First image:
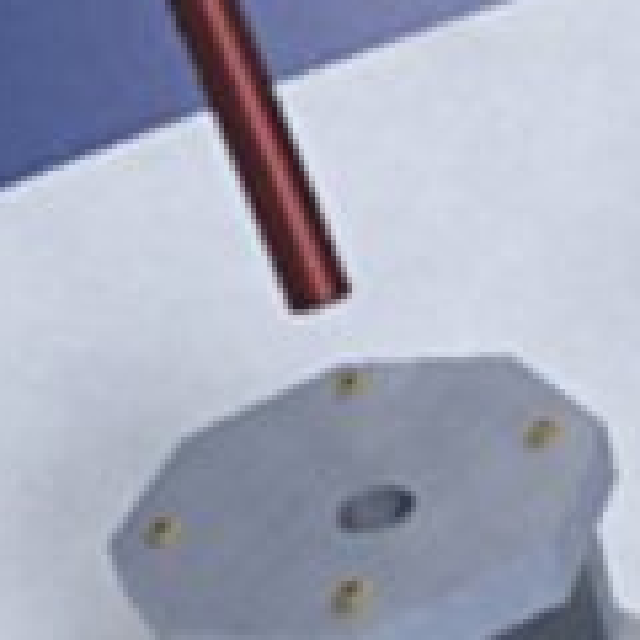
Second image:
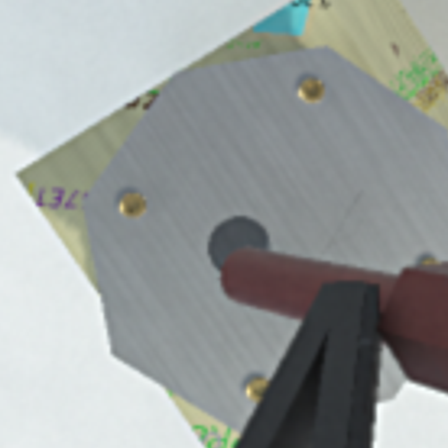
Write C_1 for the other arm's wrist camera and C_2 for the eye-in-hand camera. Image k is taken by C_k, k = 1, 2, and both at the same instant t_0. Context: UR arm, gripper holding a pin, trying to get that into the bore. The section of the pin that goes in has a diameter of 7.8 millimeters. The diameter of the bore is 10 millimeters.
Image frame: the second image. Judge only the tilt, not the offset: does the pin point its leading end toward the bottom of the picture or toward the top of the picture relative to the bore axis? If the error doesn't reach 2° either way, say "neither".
neither

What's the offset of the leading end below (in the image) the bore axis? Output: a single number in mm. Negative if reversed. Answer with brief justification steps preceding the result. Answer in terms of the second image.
Leading end at [245, 275], bore at [239, 246]
Gap along the axis ≈ 27.9 mm
Pushed straight in, it lands at [235, 254]
Its miss has a component of 7.9 px toward the bottom of the picture
Scale that way ≈ 6.22 px/mm
Offset = 7.9 / 6.22 = 1.3 mm
=> +1.3

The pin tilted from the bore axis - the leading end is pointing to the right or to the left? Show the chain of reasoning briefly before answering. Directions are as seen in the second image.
Leading end at [245, 275]
50 mm back along its center line: [432, 319]
If it were straight, that would be at [273, 334]
The difference has a component of 162.0 px to the right
At about 9.92 px/mm, that's 162.0 / 9.92 = 16.3 mm
Its tail end leans asin(16.3 / 50) = 19° that way, so its leading end points to the left
=> left

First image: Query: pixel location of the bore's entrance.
[375, 509]

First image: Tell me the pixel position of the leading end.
[322, 305]

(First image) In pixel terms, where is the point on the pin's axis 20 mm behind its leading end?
[258, 139]

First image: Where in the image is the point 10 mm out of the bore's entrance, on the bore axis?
[353, 439]

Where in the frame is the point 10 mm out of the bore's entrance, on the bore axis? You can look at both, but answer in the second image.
[242, 253]

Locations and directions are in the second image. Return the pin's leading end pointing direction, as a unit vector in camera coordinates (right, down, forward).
[-0.54, 0.04, 0.84]

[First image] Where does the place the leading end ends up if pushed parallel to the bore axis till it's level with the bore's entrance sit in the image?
[386, 508]

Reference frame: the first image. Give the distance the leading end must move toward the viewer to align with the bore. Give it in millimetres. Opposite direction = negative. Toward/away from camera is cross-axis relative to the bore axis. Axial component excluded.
-0.5

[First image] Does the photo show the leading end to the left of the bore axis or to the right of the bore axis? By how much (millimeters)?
right, 1.3 mm
